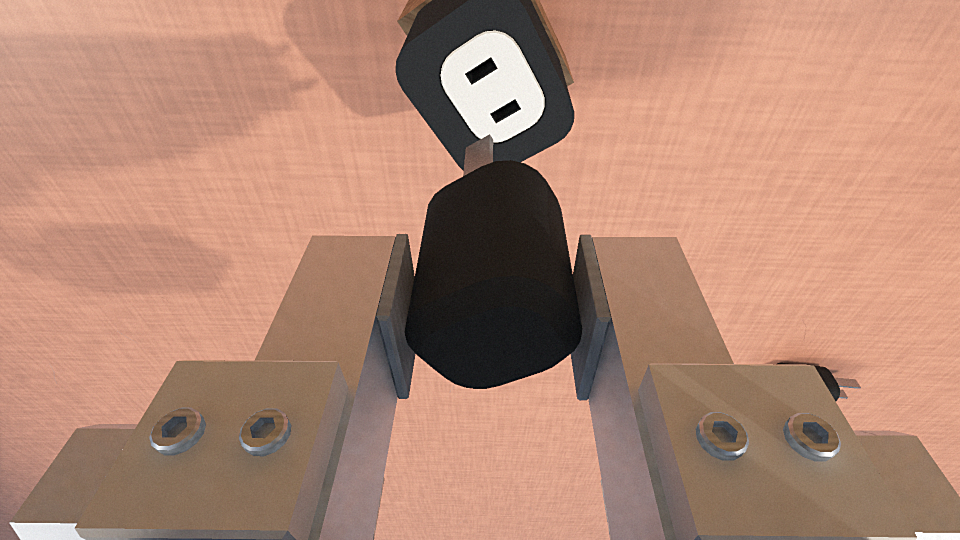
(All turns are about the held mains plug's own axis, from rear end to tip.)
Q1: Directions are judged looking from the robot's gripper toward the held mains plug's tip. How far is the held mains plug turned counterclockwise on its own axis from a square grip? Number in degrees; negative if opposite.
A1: 31

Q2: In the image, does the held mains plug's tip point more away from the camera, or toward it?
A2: Away
